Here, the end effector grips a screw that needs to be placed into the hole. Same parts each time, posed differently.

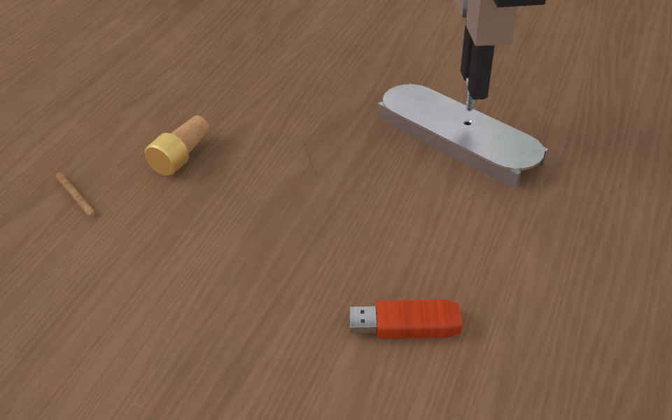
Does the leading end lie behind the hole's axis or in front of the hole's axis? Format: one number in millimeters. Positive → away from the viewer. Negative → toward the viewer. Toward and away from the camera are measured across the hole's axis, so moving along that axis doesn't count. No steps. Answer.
0.0
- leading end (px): [469, 109]

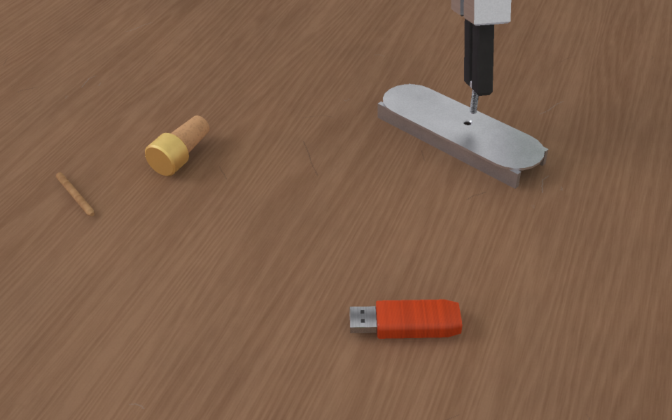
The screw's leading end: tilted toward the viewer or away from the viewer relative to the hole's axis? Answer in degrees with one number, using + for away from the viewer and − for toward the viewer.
0.0
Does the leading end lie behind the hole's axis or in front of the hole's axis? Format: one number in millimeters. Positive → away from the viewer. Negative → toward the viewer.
-1.8
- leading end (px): [473, 112]

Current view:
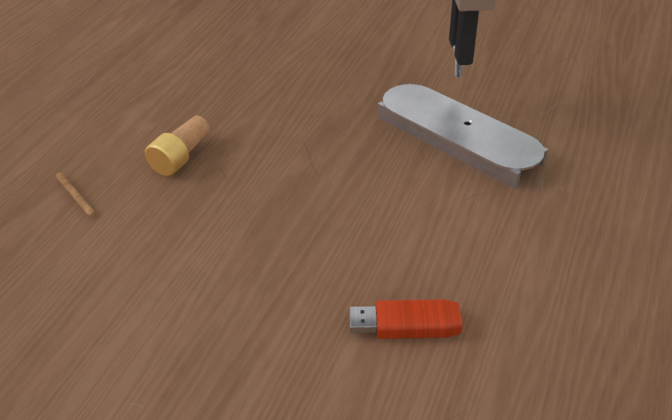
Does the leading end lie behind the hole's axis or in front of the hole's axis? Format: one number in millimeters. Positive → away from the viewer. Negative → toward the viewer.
30.7
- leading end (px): [458, 75]

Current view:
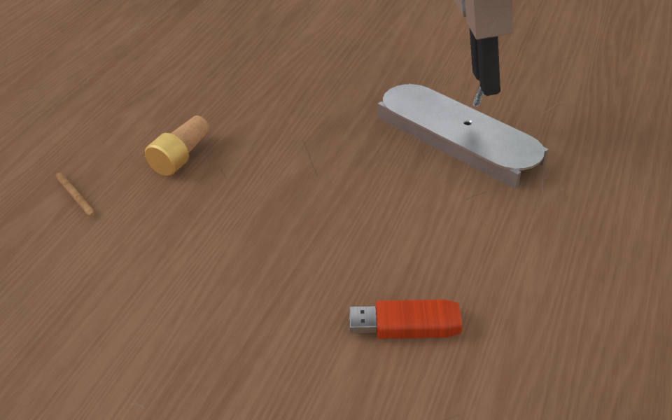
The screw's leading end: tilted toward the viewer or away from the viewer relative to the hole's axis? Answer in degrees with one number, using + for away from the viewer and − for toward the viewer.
3.4
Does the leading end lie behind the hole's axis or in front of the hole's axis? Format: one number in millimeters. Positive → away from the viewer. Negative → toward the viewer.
4.2
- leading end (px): [475, 104]

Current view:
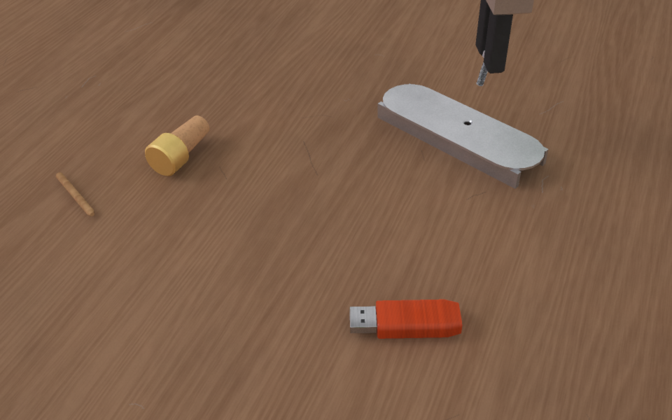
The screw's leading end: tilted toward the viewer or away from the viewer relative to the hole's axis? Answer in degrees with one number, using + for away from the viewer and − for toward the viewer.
-2.3
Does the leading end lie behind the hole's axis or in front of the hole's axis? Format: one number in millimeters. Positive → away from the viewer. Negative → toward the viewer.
-2.3
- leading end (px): [479, 84]

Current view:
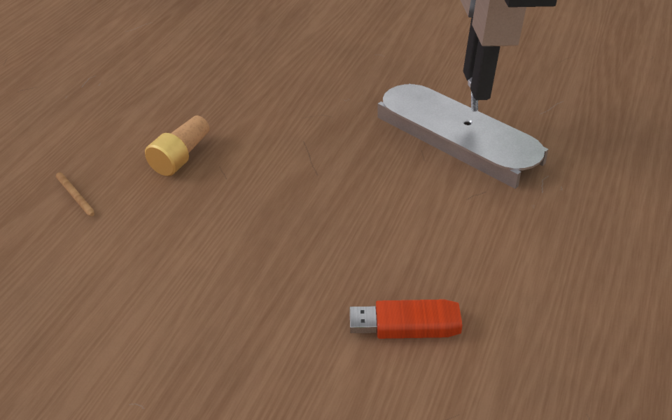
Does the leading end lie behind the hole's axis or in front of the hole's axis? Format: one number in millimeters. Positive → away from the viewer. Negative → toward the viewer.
1.0
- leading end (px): [474, 109]
